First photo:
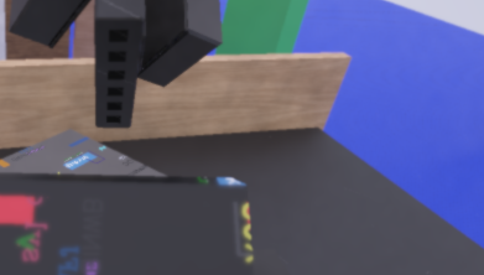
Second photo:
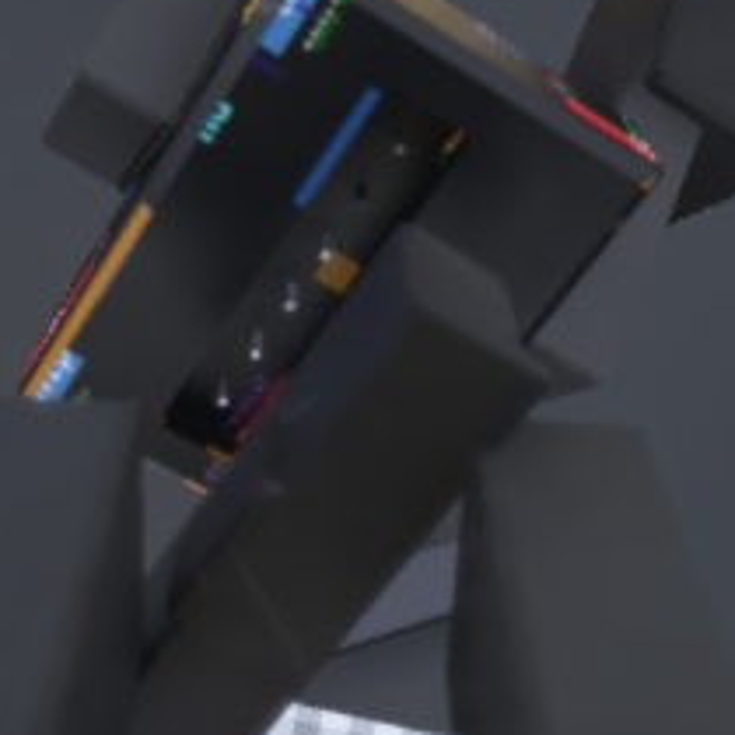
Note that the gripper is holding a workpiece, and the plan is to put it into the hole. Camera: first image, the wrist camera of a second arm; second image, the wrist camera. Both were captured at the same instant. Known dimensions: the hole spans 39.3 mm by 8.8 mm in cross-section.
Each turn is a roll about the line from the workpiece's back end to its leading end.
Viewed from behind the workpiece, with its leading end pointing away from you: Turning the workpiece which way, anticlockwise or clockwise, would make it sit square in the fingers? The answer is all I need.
Anticlockwise

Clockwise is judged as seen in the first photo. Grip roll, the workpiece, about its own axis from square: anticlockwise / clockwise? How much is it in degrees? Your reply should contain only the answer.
Anticlockwise, 30°
